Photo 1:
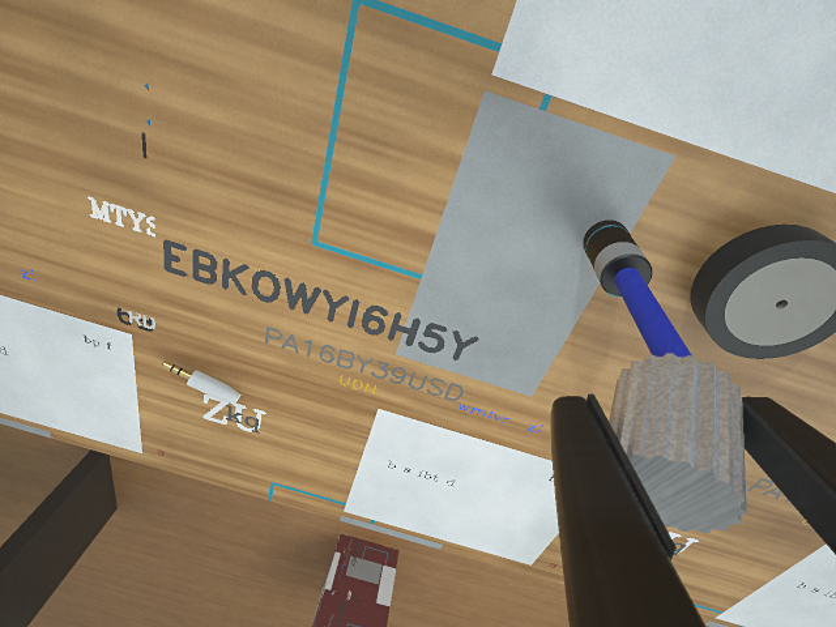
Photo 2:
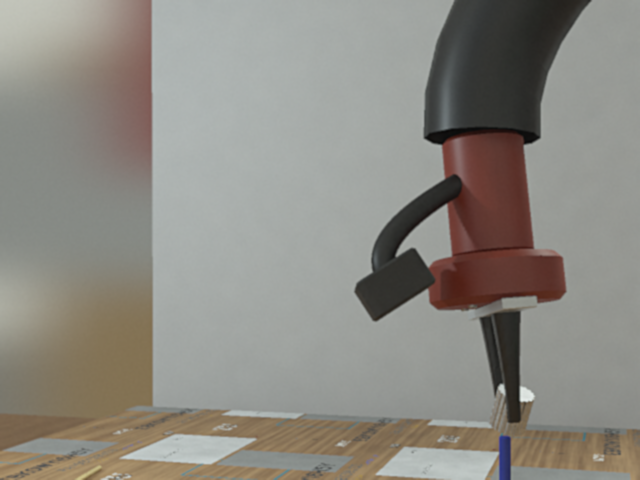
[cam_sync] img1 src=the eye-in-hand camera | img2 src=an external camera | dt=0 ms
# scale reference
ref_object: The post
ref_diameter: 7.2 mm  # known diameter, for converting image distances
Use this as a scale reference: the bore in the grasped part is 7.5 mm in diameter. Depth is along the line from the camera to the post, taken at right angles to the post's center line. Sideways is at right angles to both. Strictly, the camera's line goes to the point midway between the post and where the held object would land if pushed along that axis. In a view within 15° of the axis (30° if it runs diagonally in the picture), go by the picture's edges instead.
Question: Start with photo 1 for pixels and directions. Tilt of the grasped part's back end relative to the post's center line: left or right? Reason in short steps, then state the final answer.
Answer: Leading end at x=675, y=392
20 mm back along its center line: x=668, y=477
If it were straight, that would be at x=718, y=473
The difference has a component of 47.2 px left
At about 6.35 px/mm, that's 47.2 / 6.35 = 7.4 mm
Its back end leans asin(7.4 / 20) = 22° that way, so its leading end points right
Answer: Left
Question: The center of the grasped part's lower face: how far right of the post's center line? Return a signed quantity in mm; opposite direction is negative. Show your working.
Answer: Leading end at x=675, y=392, post at x=680, y=371
Gap along the axis ≈ 6.4 mm
Pushed straight on, it lands at x=664, y=372
Its miss has a component of 14.4 px left
Scale that way ≈ 5.11 px/mm
Offset = 14.4 / 5.11 = 2.8 mm
Answer: -2.8
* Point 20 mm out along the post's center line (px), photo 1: x=721, y=443
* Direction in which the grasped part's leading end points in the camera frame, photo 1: [0.43, -0.63, 0.64]
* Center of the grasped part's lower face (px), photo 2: x=506, y=426
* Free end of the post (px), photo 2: x=504, y=436
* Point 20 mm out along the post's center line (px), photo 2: x=504, y=403
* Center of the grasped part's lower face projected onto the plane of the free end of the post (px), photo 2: x=506, y=437
